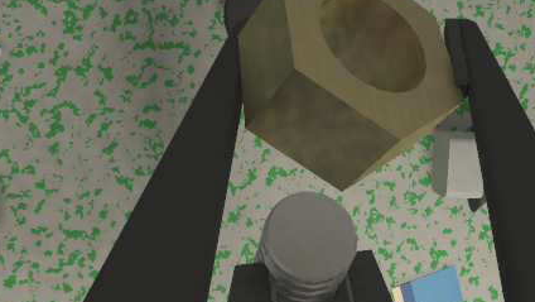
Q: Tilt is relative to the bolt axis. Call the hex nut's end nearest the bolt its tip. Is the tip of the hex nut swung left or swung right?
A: It's swung left.
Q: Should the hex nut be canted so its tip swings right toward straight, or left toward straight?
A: Right
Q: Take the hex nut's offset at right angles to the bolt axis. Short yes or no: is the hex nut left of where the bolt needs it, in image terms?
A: Yes
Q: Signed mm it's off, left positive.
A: 6.4 mm
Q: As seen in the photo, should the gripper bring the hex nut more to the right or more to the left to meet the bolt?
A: It should bring it more to the right.
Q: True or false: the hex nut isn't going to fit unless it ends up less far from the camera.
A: True
